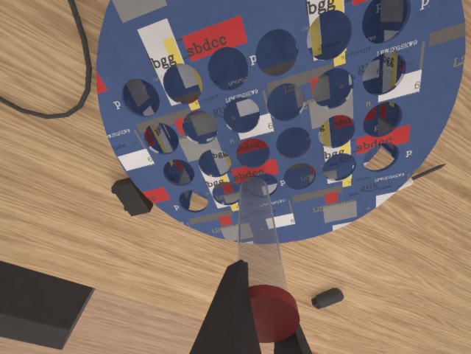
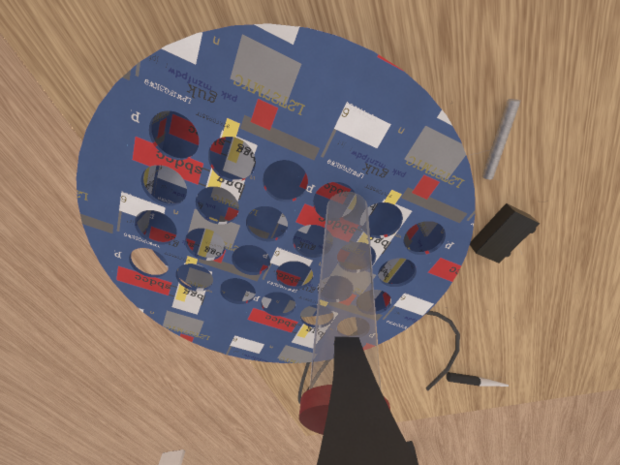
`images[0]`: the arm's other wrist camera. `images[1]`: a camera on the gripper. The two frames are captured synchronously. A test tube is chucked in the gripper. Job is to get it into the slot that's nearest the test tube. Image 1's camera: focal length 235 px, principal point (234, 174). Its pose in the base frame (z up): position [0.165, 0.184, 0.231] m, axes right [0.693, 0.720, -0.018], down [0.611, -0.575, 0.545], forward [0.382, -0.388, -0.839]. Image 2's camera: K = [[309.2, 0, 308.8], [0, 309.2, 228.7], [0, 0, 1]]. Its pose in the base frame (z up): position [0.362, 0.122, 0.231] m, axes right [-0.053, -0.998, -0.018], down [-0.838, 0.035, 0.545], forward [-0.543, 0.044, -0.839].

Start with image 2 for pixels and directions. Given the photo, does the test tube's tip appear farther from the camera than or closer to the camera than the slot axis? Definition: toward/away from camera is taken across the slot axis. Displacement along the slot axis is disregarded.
Farther
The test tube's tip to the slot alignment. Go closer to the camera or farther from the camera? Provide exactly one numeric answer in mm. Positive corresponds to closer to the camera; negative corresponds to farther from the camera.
4.3
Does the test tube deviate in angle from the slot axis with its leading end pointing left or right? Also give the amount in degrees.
Right, 6°
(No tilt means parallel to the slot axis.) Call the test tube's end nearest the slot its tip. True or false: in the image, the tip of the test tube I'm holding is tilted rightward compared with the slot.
True
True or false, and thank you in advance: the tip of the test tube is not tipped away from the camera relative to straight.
True
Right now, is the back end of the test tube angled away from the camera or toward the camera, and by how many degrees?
Away from the camera, 6 degrees
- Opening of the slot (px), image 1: (262, 185)
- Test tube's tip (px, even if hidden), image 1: (253, 189)
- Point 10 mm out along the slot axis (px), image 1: (263, 192)
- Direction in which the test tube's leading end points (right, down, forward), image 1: [0.04, -0.41, 0.91]
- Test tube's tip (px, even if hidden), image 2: (347, 207)
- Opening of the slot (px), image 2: (335, 202)
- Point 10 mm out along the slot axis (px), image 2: (335, 209)
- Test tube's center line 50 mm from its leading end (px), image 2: (346, 265)
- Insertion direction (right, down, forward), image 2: [0.02, -0.54, 0.84]
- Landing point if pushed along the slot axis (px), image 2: (346, 206)
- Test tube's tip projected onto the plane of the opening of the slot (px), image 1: (253, 188)
